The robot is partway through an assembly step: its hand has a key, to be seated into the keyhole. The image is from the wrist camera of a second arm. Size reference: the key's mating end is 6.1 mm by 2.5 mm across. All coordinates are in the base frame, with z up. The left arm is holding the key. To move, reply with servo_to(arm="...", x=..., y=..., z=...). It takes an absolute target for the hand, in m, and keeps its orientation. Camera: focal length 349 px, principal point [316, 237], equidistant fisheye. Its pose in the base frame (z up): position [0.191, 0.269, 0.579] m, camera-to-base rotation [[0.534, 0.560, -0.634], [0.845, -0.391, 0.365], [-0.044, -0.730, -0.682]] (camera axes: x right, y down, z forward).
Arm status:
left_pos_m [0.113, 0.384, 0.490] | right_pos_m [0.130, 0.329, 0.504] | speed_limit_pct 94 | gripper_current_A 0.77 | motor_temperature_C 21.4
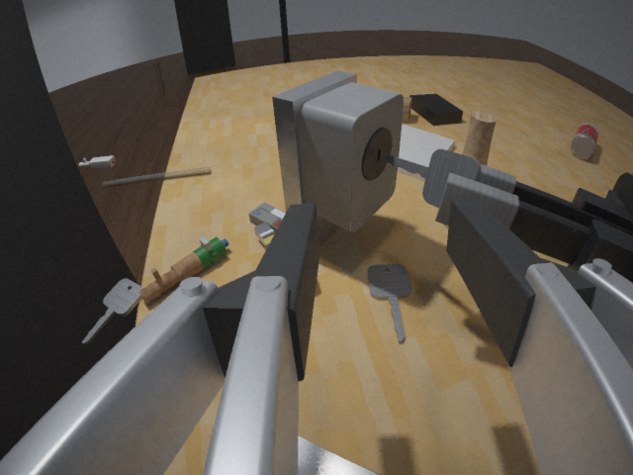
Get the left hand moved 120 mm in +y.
servo_to(arm="left", x=0.113, y=0.504, z=0.490)
